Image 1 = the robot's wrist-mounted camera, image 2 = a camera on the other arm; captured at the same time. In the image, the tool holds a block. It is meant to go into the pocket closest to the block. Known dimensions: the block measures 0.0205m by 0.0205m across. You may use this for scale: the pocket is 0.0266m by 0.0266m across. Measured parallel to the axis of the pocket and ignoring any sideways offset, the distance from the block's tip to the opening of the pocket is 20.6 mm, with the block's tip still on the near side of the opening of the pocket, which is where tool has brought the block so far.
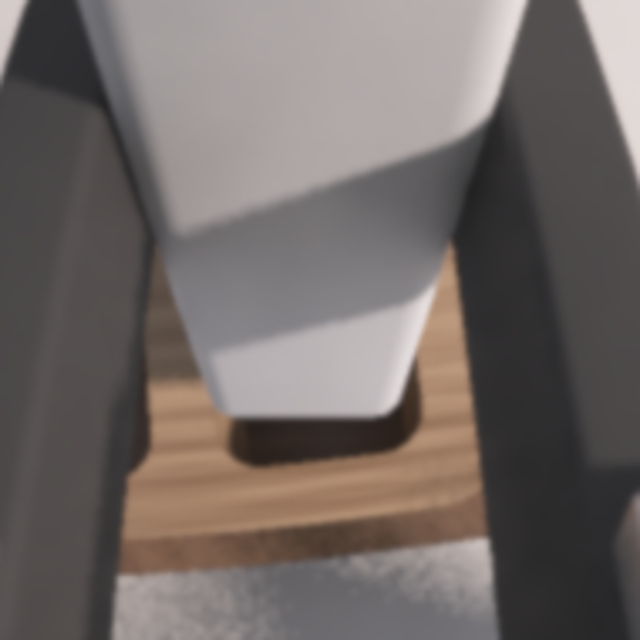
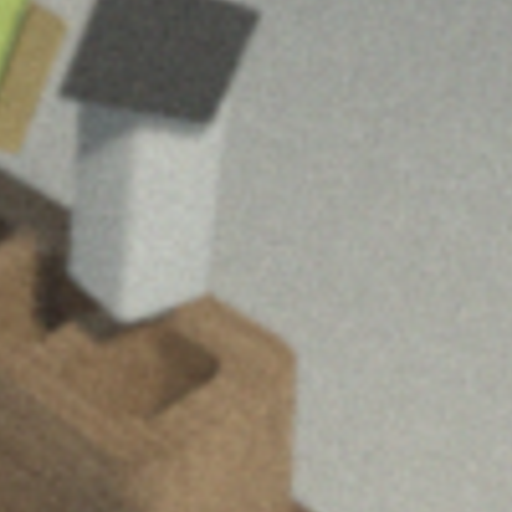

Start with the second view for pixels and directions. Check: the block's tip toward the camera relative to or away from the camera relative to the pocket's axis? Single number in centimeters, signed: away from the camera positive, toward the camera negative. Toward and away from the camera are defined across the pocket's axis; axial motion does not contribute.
+0.04

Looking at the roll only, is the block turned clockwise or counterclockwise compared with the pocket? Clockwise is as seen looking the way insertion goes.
Clockwise

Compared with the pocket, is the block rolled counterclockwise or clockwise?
Clockwise

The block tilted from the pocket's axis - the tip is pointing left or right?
Left

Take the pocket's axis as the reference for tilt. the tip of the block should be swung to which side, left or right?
right

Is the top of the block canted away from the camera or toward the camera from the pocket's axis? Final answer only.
Away

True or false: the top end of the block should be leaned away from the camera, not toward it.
False
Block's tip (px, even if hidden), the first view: x=303, y=327
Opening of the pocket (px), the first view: x=312, y=359
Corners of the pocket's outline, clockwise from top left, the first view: x=200, y=270, x=401, y=247, x=428, y=448, x=218, y=472
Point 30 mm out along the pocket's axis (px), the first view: x=301, y=316
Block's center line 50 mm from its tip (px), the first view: x=302, y=116
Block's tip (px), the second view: x=137, y=284
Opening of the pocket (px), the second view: x=140, y=366
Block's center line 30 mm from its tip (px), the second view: x=148, y=149
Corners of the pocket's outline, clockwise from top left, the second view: x=49, y=366, x=146, y=310, x=233, y=366, x=134, y=429
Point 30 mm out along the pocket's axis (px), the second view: x=132, y=246
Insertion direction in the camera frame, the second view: [0.02, 0.71, 0.71]
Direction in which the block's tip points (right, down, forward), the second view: [-0.10, 0.73, 0.67]
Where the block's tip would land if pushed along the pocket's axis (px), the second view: x=142, y=365
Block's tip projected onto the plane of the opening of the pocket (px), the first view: x=310, y=355
